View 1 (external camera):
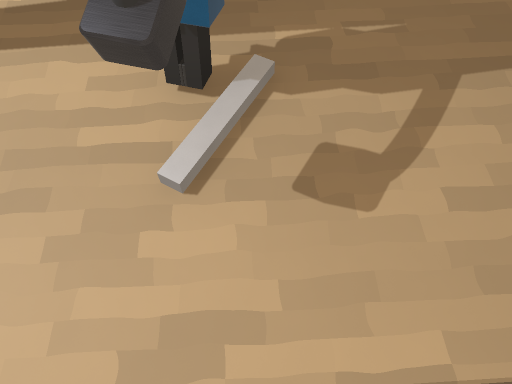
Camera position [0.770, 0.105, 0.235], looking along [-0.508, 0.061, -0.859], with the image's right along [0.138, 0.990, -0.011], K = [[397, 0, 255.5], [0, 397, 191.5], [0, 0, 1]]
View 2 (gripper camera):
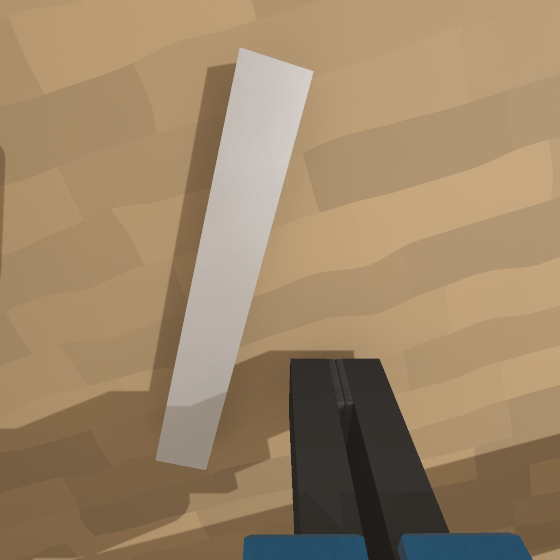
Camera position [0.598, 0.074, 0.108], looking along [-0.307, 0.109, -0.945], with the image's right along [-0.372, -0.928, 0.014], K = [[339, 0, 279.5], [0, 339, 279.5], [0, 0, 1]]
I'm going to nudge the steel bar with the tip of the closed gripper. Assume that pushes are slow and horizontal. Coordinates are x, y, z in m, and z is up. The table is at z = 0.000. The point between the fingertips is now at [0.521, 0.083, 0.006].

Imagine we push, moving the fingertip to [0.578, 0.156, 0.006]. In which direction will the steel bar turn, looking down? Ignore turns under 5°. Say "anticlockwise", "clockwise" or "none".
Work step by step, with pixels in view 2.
The push goes from [331, 384] to [65, 320].
In view 2, it goes mostly left.
The center of mass is at [222, 295].
The push's line passes below the center of mass.
Pushing left, below the center of mass, turns it clockwise.
Answer: clockwise

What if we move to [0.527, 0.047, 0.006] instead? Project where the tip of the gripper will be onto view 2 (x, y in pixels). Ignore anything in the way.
[426, 336]

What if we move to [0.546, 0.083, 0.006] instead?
[307, 325]
